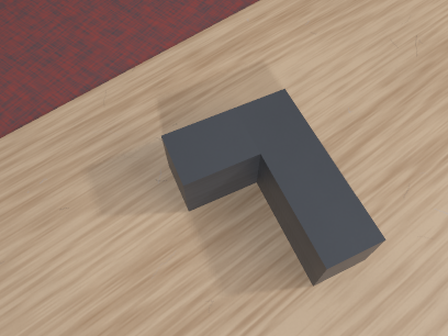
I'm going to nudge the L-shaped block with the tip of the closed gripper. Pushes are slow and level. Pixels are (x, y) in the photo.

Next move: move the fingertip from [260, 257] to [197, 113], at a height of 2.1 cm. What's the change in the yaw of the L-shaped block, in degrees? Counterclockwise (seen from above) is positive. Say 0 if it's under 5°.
-45
